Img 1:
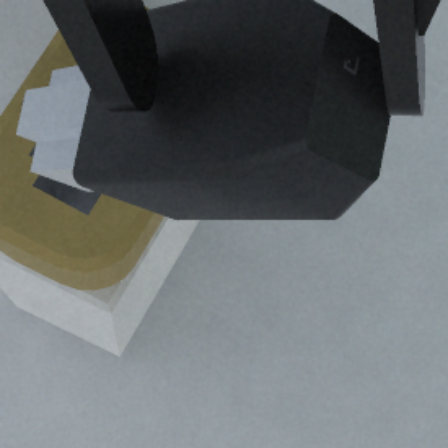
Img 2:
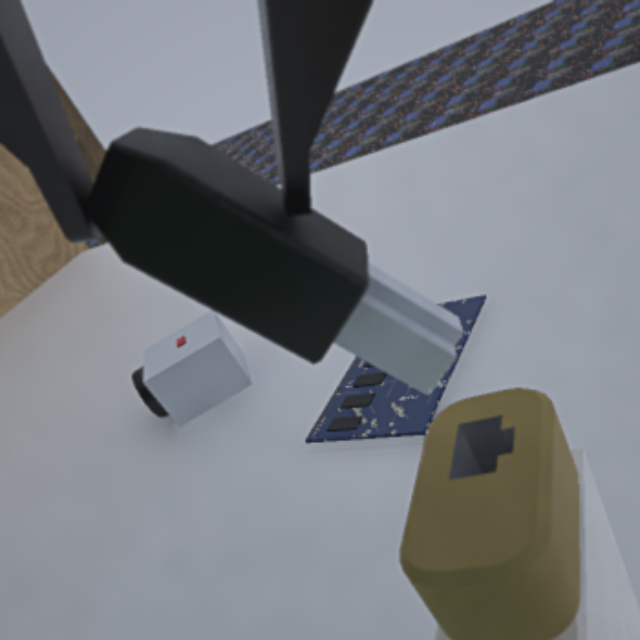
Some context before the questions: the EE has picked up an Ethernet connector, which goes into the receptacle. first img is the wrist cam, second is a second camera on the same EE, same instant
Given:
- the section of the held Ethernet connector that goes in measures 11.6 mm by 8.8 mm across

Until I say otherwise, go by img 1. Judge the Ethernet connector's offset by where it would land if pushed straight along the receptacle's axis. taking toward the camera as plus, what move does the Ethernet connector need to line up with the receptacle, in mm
-1.3 mm

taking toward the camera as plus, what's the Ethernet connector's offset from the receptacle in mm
+1.3 mm

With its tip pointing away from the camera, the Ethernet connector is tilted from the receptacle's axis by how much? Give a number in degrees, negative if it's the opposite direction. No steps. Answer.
17

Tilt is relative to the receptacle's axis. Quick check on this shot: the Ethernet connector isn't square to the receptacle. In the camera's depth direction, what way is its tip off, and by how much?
Away from the camera, 17°

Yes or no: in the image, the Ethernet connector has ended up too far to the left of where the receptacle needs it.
Yes

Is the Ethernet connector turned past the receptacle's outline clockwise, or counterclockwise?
counterclockwise

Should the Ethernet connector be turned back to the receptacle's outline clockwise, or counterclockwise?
clockwise
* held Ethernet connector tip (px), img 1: x=69, y=132
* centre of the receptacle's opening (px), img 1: x=85, y=161
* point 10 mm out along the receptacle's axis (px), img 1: x=80, y=136
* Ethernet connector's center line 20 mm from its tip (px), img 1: x=172, y=121
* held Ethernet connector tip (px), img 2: x=438, y=357
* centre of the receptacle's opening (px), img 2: x=476, y=446
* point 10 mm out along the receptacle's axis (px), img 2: x=452, y=396
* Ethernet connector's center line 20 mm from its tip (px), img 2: x=310, y=282
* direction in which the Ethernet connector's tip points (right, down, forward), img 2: [0.84, 0.43, 0.32]
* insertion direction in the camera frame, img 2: [0.42, 0.71, 0.57]
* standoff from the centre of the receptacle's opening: 15.7 mm
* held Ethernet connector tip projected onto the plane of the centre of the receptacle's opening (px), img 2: x=477, y=438
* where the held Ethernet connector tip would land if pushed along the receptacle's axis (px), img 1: x=78, y=172

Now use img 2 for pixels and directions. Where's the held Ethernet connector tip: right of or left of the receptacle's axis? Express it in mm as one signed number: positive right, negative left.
0.6
